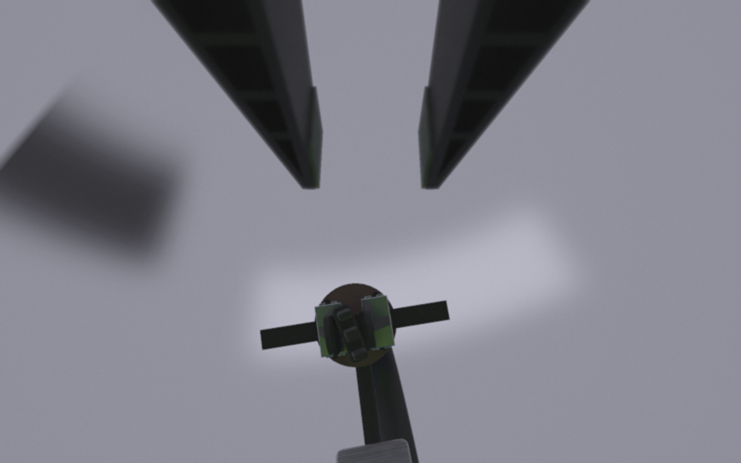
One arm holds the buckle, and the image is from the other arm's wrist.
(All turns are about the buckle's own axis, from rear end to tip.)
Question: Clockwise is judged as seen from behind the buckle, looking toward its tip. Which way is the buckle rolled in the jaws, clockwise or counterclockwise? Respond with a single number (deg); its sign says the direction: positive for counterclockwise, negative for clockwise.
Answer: -13
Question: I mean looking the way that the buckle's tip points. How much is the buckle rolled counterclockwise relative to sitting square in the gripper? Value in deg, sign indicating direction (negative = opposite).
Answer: -13
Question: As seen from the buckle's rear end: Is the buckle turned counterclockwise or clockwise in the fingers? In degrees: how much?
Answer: 13° clockwise
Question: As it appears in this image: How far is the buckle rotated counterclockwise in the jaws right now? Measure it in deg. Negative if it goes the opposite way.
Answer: 13
